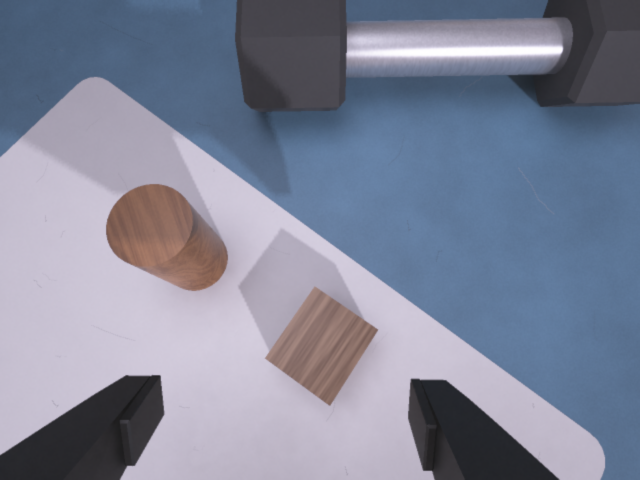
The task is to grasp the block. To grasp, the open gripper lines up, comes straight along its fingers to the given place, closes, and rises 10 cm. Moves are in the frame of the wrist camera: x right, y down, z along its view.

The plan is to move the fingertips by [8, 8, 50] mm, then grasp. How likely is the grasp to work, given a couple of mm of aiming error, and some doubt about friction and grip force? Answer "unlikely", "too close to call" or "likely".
too close to call

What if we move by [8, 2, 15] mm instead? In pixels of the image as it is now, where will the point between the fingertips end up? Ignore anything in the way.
[316, 385]

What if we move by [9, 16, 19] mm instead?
[319, 425]

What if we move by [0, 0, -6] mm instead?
[283, 405]

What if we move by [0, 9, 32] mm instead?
[293, 388]
